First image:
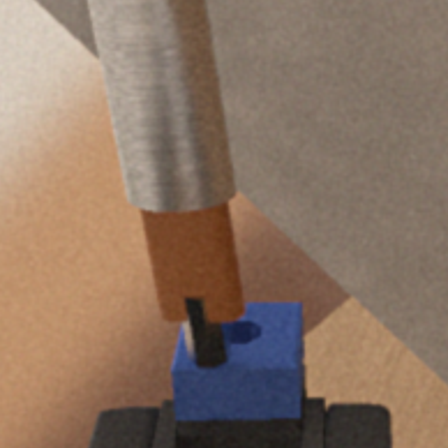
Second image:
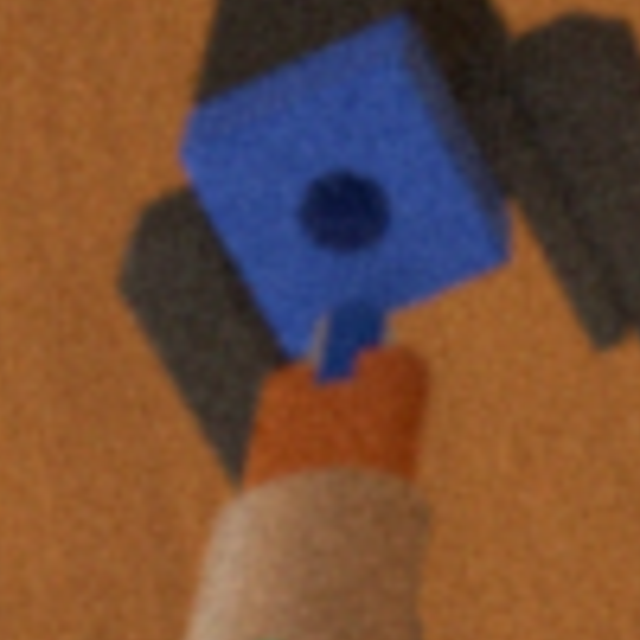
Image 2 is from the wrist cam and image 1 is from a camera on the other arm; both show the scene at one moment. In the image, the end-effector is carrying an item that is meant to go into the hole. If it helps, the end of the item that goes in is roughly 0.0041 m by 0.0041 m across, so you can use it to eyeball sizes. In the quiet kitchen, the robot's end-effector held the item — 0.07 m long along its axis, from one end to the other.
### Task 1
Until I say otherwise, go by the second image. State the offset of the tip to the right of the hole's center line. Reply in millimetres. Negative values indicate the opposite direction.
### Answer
1
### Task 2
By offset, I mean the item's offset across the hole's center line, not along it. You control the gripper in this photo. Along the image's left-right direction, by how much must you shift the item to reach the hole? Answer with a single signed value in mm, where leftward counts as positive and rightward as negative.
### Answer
+1 mm
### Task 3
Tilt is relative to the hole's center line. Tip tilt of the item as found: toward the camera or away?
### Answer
As found, the tip is tilted 5° toward the camera.
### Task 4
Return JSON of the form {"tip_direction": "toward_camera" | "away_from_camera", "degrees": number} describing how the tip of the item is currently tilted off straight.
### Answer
{"tip_direction": "toward_camera", "degrees": 5}
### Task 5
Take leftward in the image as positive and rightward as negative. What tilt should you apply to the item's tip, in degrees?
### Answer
2°
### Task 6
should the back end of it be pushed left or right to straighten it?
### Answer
right
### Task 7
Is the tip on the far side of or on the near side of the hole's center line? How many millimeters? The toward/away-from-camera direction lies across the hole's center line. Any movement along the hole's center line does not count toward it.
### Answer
Far side, 6 mm
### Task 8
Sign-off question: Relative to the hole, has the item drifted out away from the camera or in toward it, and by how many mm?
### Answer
Out away from the camera, 6 mm
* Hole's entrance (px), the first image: [239, 332]
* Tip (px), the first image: [210, 357]
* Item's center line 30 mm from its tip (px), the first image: [163, 91]
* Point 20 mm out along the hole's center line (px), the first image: [227, 162]
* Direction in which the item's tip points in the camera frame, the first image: [0.12, 0.91, 0.40]
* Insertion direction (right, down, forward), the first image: [0.04, 0.93, 0.36]
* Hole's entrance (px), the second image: [345, 212]
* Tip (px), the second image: [357, 332]
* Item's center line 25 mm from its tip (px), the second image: [307, 600]
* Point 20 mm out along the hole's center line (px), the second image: [323, 383]
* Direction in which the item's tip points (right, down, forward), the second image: [0.07, -0.46, 0.89]
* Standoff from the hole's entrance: 1 mm
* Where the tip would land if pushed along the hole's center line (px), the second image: [357, 325]
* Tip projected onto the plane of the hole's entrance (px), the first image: [211, 364]
